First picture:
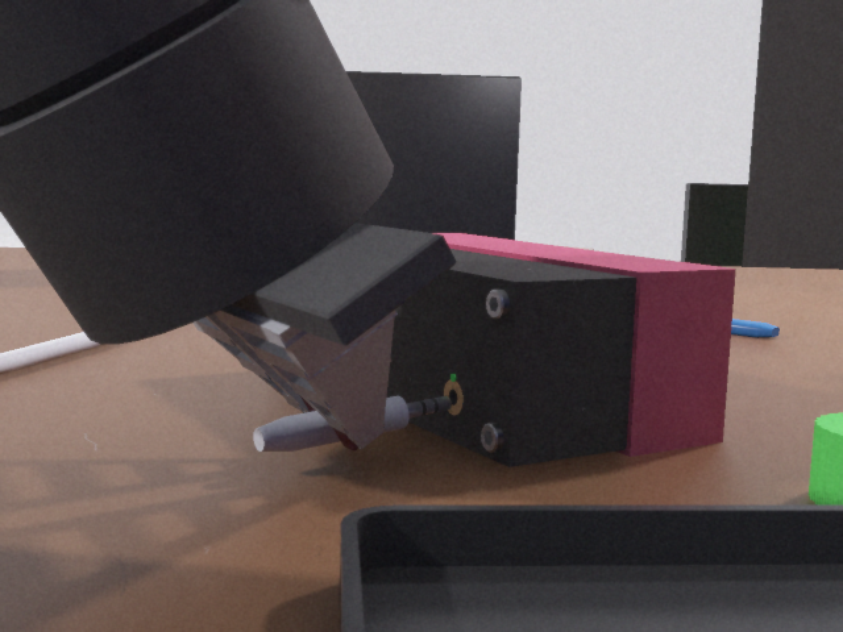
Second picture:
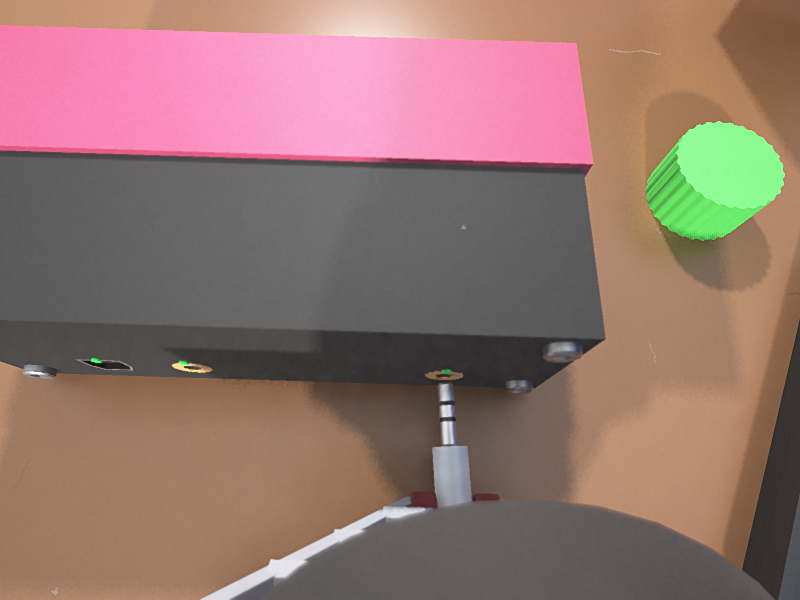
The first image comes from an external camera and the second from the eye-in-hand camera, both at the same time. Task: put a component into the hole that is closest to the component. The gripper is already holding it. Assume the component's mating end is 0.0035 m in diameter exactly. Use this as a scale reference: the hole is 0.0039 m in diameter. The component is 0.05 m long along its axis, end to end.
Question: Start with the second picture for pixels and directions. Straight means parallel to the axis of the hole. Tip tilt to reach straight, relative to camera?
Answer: 3.6° away from the camera.
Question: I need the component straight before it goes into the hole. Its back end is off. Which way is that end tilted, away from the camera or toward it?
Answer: Away from the camera.
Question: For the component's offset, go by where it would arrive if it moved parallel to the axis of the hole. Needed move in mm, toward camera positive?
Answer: 1.2 mm
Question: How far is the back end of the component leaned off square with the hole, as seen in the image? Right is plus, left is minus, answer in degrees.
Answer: 3.7°
